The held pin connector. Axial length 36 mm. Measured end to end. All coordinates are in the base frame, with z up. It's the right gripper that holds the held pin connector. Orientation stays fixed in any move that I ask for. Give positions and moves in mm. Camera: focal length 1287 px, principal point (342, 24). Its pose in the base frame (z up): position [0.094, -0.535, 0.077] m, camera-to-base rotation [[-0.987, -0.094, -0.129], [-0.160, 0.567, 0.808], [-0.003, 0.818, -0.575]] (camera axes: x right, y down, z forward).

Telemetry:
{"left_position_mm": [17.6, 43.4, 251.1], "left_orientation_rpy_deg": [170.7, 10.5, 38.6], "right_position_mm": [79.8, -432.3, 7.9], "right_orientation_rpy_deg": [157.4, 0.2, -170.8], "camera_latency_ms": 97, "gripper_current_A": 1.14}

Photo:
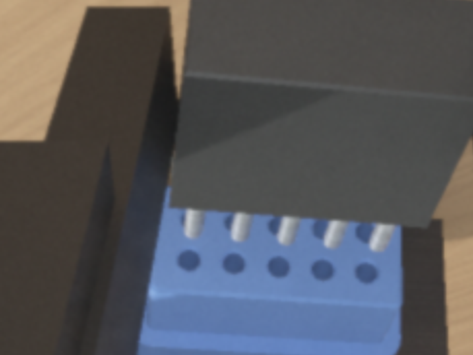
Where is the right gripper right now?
[79.8, -432.3, 7.9]
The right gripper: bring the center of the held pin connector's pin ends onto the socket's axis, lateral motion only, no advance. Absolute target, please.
[79.8, -432.3, 8.1]
